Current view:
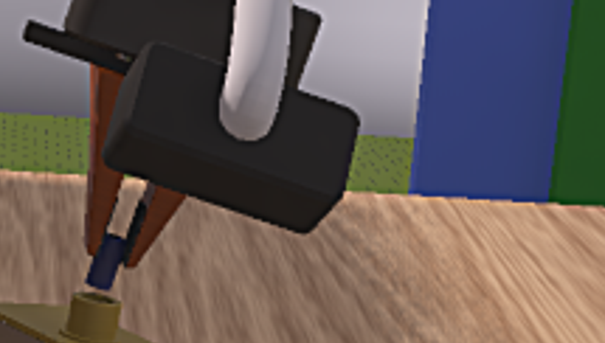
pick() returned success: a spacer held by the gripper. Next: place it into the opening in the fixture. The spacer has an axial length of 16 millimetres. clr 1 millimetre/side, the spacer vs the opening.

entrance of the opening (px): [97, 298]
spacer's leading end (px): [97, 286]
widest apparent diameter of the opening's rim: 35 px
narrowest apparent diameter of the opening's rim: 7 px
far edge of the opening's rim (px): [98, 294]
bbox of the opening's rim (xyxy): [80, 293, 114, 302]
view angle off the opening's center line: 79°
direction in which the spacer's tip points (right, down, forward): [-0.32, 0.93, 0.14]
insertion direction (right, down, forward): [-0.19, 0.97, 0.15]
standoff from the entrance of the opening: 2 mm
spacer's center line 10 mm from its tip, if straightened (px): [103, 254]
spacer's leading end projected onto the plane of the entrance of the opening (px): [96, 293]
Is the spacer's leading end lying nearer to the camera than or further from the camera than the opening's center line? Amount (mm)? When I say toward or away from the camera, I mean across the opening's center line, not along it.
Can't tell exactly from this view: somewhere between 10 mm nearer and 9 mm further. A closer look or another angle would help.
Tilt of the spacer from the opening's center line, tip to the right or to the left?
left
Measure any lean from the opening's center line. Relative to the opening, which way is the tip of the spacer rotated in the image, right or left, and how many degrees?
Left, 8 degrees
